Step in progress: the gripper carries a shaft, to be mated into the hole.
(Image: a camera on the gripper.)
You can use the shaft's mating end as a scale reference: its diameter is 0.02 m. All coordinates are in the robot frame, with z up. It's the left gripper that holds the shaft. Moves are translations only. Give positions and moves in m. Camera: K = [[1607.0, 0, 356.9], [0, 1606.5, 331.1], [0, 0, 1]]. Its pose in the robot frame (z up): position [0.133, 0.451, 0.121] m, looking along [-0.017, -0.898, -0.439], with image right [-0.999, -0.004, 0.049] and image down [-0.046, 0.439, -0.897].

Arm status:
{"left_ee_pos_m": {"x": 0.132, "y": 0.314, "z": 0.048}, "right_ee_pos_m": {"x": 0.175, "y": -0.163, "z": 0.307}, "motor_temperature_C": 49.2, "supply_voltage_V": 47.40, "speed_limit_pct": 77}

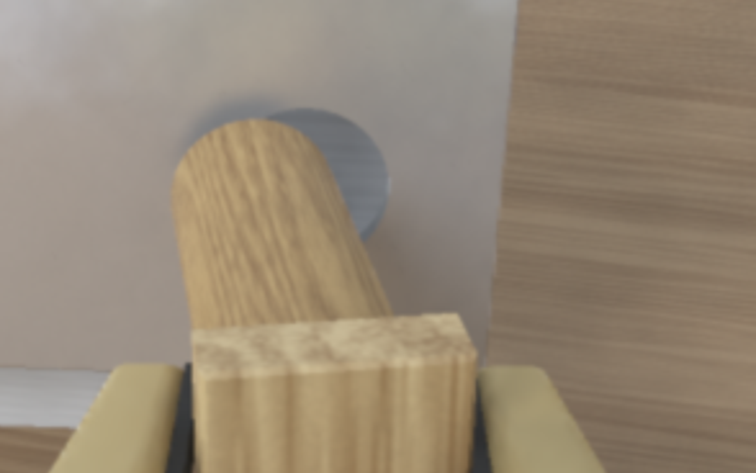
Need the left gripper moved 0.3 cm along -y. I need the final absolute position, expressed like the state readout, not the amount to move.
{"x": 0.132, "y": 0.311, "z": 0.048}
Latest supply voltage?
47.40 V
